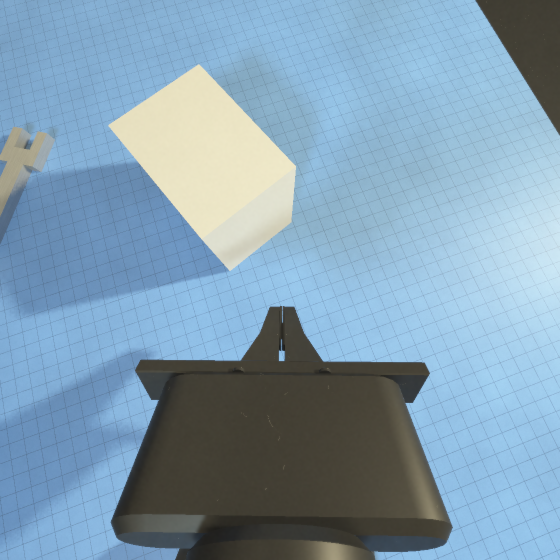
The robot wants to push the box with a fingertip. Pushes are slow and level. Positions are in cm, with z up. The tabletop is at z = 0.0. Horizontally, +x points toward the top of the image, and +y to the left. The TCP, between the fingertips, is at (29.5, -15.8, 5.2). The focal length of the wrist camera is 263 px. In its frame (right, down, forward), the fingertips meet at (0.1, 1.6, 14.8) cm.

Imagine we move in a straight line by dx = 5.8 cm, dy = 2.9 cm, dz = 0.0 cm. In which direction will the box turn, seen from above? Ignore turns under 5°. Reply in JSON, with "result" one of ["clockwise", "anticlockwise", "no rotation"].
{"result": "no rotation"}

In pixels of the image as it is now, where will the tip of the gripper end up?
(233, 212)

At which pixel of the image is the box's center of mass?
(216, 182)

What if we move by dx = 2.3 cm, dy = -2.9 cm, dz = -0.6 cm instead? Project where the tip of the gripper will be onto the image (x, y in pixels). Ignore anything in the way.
(330, 271)

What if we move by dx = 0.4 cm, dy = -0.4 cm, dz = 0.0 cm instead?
(289, 302)

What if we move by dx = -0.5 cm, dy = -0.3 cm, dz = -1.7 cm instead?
(287, 319)

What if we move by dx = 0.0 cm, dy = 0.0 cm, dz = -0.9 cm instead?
(282, 310)

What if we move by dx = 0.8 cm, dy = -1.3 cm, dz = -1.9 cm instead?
(302, 297)
